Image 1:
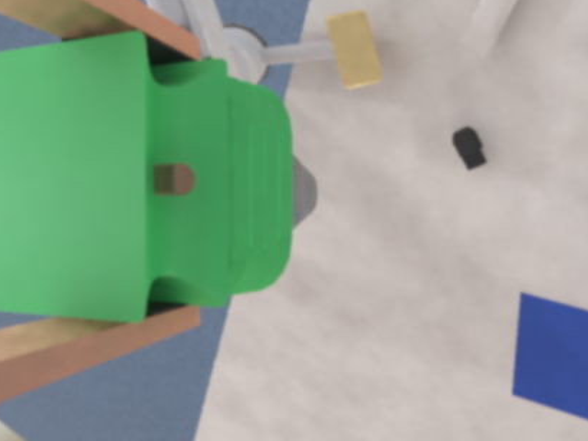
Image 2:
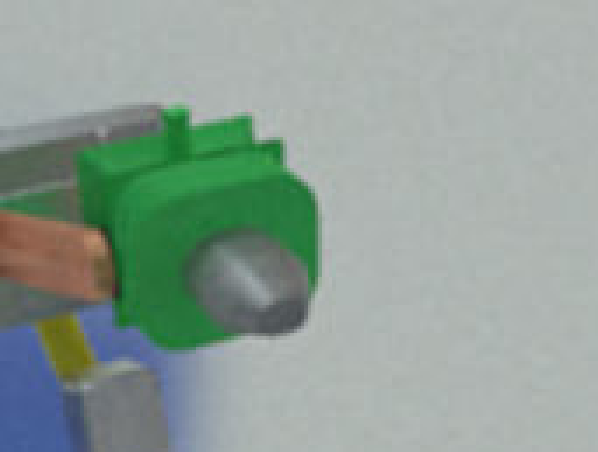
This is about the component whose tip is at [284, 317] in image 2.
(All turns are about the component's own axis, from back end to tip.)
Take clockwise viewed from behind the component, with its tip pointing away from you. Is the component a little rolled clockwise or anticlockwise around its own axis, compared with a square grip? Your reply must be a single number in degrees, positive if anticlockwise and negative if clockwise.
0
